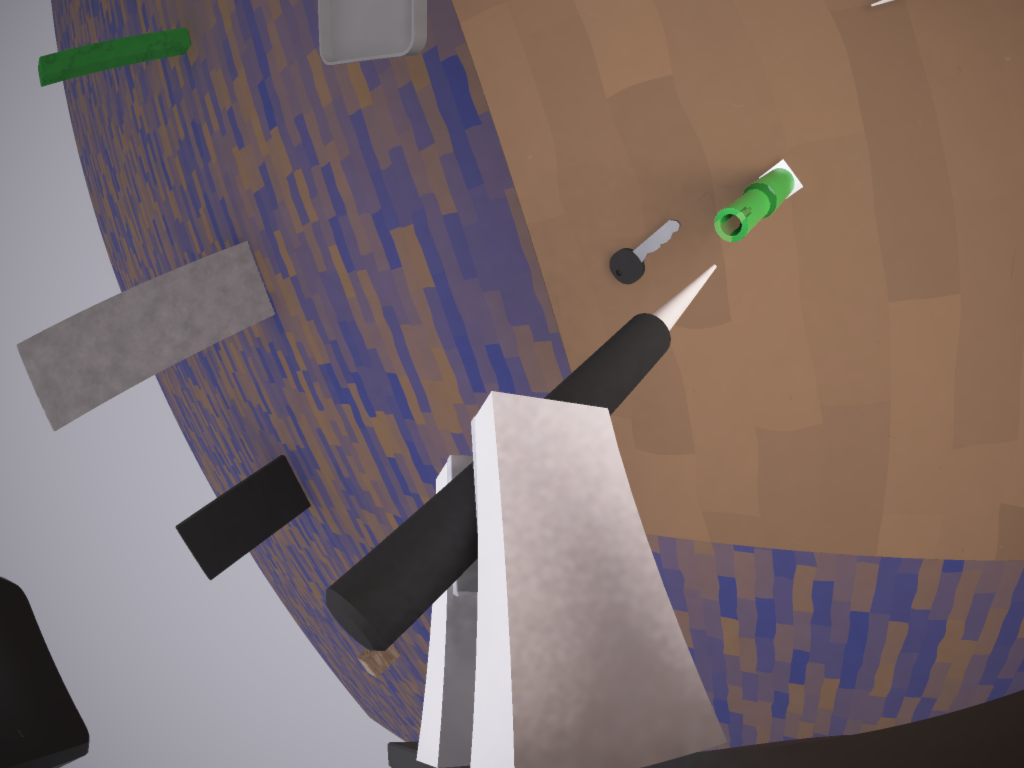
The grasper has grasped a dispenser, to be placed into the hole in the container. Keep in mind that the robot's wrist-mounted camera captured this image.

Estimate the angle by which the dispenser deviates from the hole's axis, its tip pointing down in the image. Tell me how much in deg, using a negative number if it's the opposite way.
-3

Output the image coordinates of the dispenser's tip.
(714, 266)

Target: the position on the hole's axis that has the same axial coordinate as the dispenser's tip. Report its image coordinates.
(705, 246)

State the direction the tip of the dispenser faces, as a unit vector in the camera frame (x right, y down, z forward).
[0.59, -0.48, 0.65]

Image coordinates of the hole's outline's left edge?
(720, 222)

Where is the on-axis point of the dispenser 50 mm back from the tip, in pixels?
(635, 348)

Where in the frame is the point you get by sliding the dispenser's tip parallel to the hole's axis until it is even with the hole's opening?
(738, 241)

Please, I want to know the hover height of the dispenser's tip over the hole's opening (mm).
29.7 mm

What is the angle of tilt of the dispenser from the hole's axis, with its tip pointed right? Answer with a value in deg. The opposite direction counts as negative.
1

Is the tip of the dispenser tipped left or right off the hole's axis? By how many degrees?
right, 1°

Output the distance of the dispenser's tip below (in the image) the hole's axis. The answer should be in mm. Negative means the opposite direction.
4.7

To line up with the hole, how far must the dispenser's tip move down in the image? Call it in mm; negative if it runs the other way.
-4.7

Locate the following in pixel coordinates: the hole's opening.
(731, 225)

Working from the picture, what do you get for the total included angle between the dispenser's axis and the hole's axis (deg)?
3°
